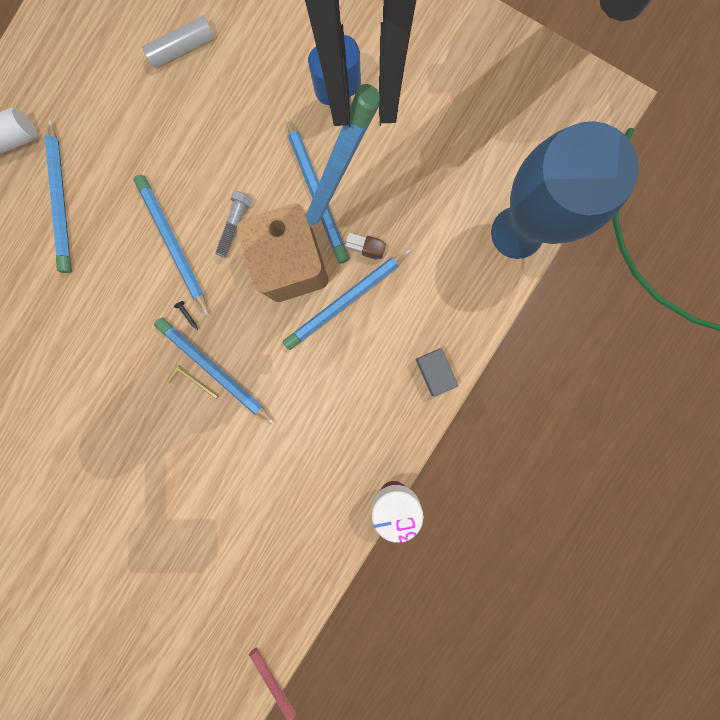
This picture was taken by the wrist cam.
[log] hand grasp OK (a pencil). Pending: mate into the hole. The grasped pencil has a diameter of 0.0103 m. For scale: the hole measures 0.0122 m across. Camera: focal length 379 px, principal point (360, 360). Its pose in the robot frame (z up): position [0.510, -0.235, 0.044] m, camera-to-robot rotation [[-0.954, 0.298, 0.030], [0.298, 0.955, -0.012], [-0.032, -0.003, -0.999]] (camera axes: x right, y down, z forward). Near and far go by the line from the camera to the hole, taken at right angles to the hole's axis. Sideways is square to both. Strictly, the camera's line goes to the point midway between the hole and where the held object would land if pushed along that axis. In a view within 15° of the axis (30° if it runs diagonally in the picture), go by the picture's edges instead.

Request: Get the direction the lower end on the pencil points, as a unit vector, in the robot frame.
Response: [0.34, -0.05, -0.94]
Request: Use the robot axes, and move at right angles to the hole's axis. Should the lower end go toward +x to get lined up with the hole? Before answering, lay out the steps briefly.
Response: Move to the right ≈ -20.6 mm, along [-0.97, -0.23, 0.00]
Move further from the camera ≈ 14.4 mm, along [0.23, -0.97, 0.00]
x: -20.6 × -0.97 + 14.4 × 0.23 = 23.3 mm
=> yes
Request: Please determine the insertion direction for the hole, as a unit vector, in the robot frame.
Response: [0.00, 0.00, -1.00]
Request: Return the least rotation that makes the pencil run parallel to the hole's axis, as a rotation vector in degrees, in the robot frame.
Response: [3, 20, 0]
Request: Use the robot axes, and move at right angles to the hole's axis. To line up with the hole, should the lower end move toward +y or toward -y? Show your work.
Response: Move to the right ≈ -20.6 mm, along [-0.97, -0.23, 0.00]
Move further from the camera ≈ 14.4 mm, along [0.23, -0.97, 0.00]
y: -20.6 × -0.23 + 14.4 × -0.97 = -9.2 mm
=> -y
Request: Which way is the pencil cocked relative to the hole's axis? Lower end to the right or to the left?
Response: left
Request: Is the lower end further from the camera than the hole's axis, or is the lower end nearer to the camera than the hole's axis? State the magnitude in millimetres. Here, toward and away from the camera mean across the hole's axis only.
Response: 14.4 mm nearer
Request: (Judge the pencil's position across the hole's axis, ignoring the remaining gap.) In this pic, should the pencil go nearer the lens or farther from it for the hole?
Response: Farther
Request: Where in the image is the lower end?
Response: (309, 226)
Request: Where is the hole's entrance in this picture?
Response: (276, 227)
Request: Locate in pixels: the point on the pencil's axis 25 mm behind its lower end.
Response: (315, 212)
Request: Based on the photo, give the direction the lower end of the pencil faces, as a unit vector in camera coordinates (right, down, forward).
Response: [-0.31, 0.06, 0.95]
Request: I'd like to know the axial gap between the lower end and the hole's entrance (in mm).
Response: 6.1
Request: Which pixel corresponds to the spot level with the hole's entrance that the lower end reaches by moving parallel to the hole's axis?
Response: (310, 229)
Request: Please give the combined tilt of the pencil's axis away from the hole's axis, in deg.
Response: 20
